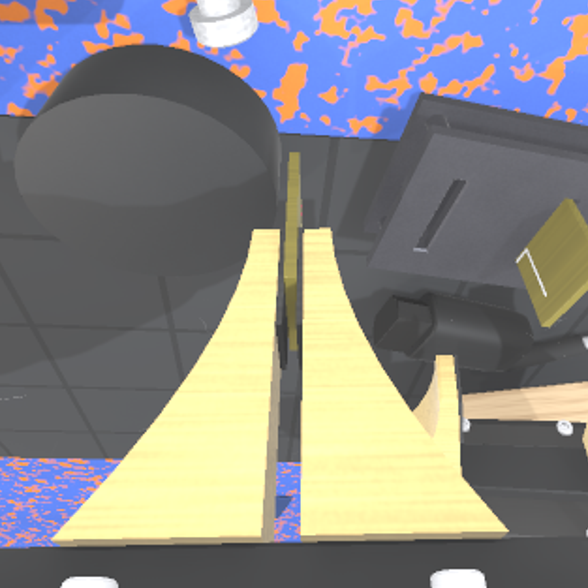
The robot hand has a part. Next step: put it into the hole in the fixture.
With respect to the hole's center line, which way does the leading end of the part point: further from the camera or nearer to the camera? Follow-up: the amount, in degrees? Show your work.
Leading end at [296, 192]
30 mm back along its center line: [293, 307]
If it were straight, that would be at [293, 307]
The difference has a component of 0.0 px nearer to the camera
At about 3.21 px/mm, that's 0.0 / 3.21 = 0.0 mm
Its tail end leans asin(0.0 / 30) = 0° that way
Final answer: 0°
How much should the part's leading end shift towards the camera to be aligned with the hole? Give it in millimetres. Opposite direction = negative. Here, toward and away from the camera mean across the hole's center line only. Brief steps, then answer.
Leading end at [296, 192], hole at [439, 218]
Gap along the axis ≈ 1.3 mm
Pushed straight in, it lands at [296, 188]
Its miss has a component of 46.8 px nearer to the camera
Scale that way ≈ 2.95 px/mm
Offset = 46.8 / 2.95 = 15.9 mm
Final answer: -15.9
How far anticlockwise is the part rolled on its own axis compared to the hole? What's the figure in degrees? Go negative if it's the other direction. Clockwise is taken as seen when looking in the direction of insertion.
14
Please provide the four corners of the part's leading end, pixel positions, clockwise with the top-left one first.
[289, 151], [299, 151], [302, 227], [293, 228]
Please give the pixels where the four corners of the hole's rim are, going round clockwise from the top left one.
[455, 180], [467, 182], [426, 250], [415, 249]
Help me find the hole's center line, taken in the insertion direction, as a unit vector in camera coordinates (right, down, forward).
[-0.02, -0.67, 0.74]
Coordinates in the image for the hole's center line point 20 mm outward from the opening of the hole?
[458, 286]
